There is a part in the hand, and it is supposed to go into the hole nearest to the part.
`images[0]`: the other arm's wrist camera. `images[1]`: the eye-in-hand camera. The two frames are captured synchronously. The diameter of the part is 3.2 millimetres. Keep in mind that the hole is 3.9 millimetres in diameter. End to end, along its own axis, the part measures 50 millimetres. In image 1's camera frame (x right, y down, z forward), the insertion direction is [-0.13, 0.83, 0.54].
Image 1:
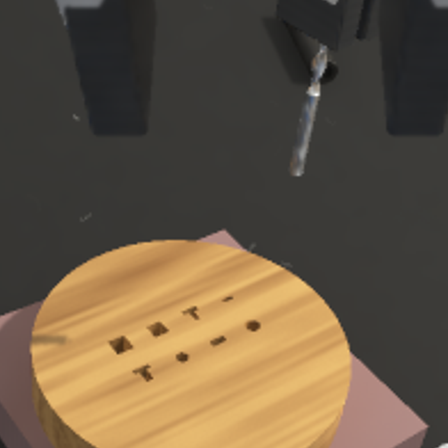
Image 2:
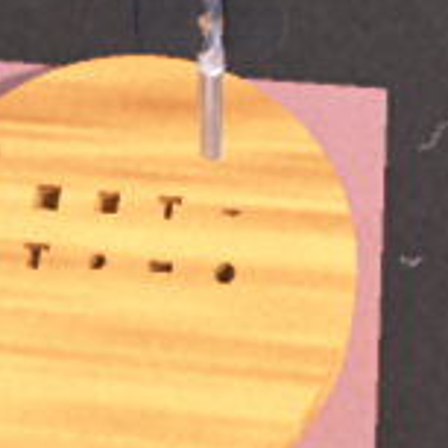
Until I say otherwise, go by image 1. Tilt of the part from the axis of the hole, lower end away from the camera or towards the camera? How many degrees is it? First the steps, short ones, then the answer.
If it were straight, the part would be seen about 53° from end-on
It's seen about 56° from end-on
Its back end leans 56 - 53 = 3° away from the camera, so its lower end points towards the camera
Answer: towards, 3°
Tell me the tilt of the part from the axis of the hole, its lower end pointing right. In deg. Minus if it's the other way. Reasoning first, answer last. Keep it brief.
Lower end at (295, 173)
30 mm back along its center line: (319, 62)
If it were straight, that would be at (315, 65)
The difference has a component of 2.7 px right
At about 4.56 px/mm, that's 2.7 / 4.56 = 0.6 mm
Its back end leans asin(0.6 / 30) = 1° that way, so its lower end points left
Answer: -1
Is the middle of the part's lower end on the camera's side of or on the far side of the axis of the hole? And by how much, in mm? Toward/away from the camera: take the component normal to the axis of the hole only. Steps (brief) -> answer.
Image 1: lower end at (295, 173), hole at (252, 325)
Image 2: lower end at (210, 151), hole at (224, 272)
Let g be the gap along the axis, d the offset away from image 1's camera, and s the offset to the right in image 1
s ≈ 3.5 mm
In image 1 it looks 36.7 mm out along the axis: 0.7 g + 0.71 d - 0.01 s = 36.7
In image 2 it looks 0.2 mm across the axis (right is positive): 0.85 d + 0.53 s = 0.2
Solving: g = 54.5 mm, d = -1.9 mm
Answer: camera's side, 1.9 mm
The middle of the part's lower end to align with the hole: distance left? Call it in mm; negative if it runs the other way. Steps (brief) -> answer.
Lower end at (295, 173), hole at (252, 325)
Gap along the axis ≈ 54.3 mm
Pushed straight in, it lands at (264, 332)
Its miss has a component of 13.0 px right
Scale that way ≈ 3.77 px/mm
Offset = 13.0 / 3.77 = 3.4 mm
Answer: 3.4
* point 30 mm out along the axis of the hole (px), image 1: (267, 242)
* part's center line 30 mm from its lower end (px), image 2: (210, 29)
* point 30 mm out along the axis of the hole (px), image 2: (215, 200)
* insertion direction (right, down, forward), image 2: [0.06, 0.57, 0.82]
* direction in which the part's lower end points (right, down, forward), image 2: [0.00, 0.59, 0.81]
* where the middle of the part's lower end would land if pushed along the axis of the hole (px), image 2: (228, 293)
